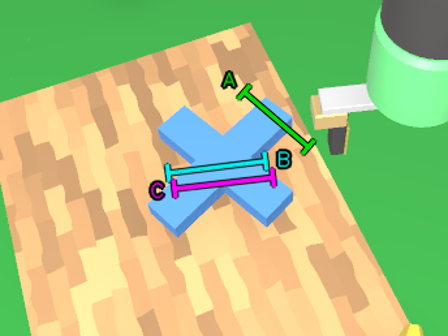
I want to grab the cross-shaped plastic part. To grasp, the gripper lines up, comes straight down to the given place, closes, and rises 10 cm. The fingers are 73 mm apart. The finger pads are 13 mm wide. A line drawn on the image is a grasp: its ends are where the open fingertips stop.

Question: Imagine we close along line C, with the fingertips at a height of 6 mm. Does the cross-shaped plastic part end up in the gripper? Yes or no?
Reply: No
